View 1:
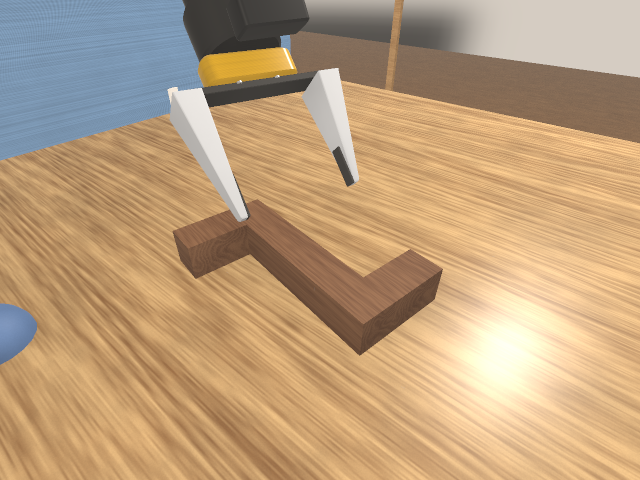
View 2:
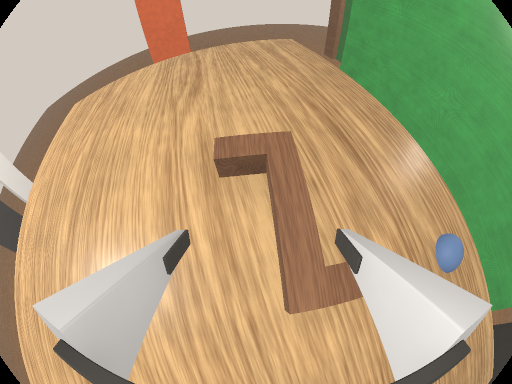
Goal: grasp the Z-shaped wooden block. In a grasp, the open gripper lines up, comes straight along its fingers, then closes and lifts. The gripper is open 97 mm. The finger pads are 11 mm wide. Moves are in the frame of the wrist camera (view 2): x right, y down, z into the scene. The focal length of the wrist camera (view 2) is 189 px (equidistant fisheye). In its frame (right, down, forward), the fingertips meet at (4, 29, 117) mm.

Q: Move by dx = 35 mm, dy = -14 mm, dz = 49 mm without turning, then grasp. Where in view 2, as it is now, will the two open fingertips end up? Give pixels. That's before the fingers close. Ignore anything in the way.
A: (245, 209) and (348, 207)

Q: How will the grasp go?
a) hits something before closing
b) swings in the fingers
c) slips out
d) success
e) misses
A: d

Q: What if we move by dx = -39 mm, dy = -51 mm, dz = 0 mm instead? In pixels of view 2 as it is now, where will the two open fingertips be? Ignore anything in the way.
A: (141, 162) and (278, 156)

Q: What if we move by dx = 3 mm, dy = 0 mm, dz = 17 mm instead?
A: (201, 231) and (330, 230)

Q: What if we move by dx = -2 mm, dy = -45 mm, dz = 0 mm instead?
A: (186, 168) and (334, 167)

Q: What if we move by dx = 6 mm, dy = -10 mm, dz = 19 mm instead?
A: (204, 217) and (333, 216)

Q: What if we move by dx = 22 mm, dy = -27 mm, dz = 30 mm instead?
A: (227, 195) and (345, 194)

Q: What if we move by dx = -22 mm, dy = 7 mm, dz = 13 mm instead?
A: (169, 240) and (299, 243)
